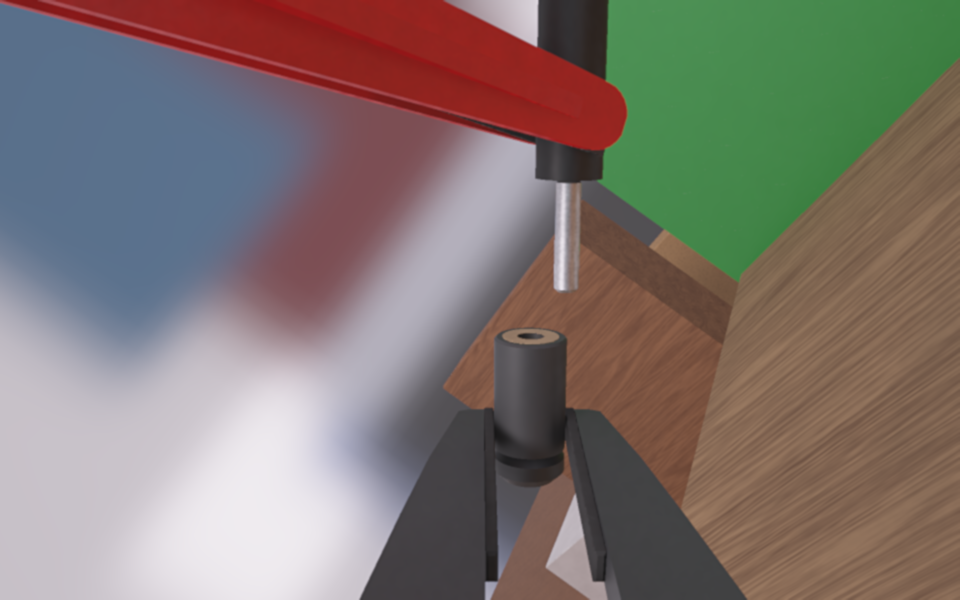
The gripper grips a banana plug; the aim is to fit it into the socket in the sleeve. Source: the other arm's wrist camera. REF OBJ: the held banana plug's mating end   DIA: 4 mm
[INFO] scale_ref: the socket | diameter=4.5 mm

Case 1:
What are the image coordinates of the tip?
(566, 291)

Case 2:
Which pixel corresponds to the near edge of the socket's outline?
(530, 339)

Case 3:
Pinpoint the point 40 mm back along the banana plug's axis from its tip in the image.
(572, 30)

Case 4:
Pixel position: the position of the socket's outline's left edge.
(517, 336)

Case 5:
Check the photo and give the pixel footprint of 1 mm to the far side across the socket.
1.6

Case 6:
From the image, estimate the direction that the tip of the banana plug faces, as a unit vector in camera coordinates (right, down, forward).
[0.00, 0.98, 0.22]

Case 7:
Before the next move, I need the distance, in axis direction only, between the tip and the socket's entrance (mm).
7.7 mm

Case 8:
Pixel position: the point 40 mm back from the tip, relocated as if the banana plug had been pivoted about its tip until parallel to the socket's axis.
(572, 30)

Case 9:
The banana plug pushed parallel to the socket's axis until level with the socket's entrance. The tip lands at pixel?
(565, 337)

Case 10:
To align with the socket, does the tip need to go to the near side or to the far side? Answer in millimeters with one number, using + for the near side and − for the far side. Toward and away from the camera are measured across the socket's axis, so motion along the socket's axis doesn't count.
-0.5
